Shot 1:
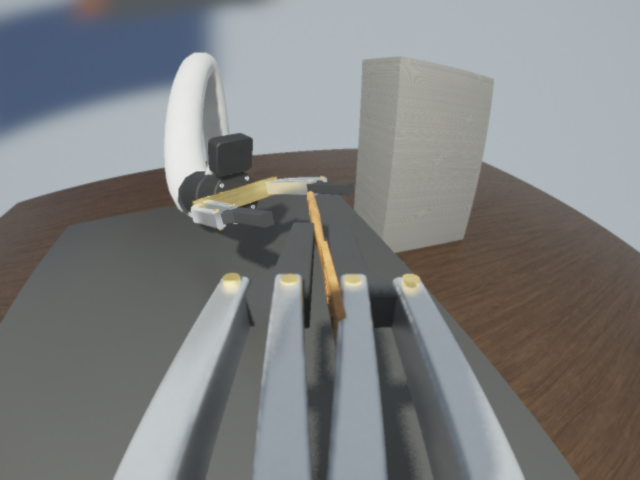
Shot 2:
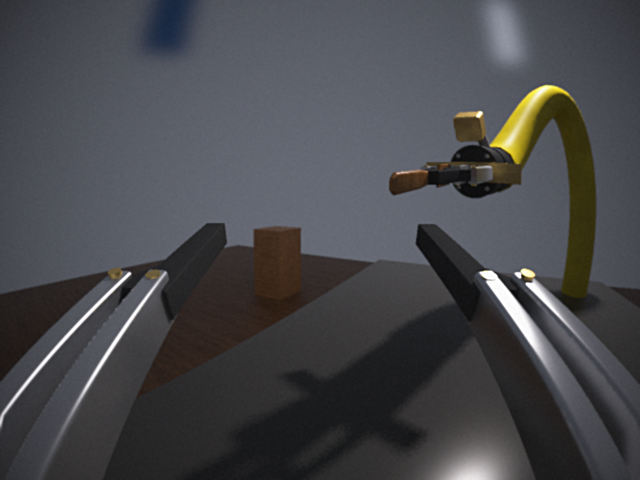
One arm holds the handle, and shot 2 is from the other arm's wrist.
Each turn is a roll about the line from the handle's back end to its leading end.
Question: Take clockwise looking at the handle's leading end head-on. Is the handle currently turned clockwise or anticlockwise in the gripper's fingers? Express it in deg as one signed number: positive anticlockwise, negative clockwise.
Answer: -5
